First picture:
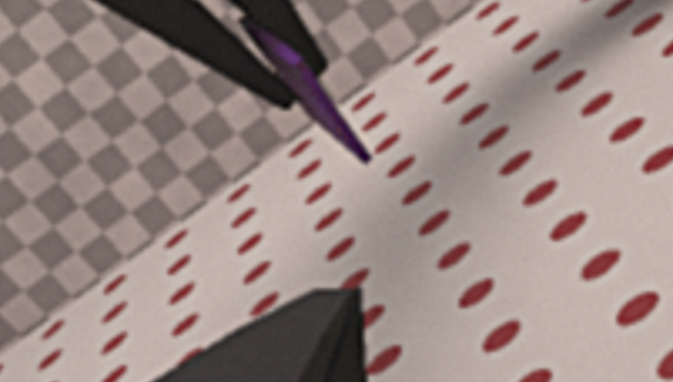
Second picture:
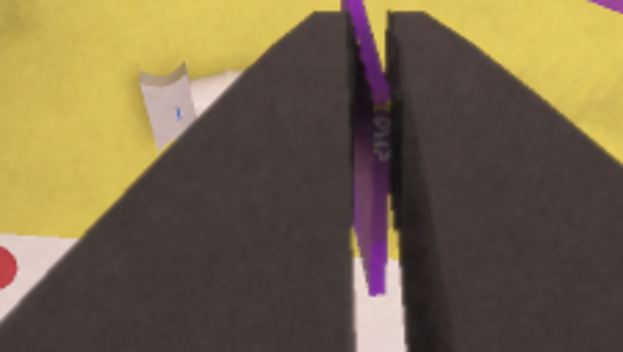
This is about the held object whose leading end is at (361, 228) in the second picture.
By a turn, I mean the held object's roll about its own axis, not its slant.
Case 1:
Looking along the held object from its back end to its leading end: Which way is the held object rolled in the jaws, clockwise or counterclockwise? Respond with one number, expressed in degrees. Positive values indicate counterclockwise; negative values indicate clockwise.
+9
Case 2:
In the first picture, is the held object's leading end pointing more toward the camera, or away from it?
Toward
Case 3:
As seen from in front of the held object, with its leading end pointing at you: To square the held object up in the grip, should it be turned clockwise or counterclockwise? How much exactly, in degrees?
9° counterclockwise
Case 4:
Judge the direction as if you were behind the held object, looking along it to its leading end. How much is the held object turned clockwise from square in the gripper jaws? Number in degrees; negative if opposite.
-9
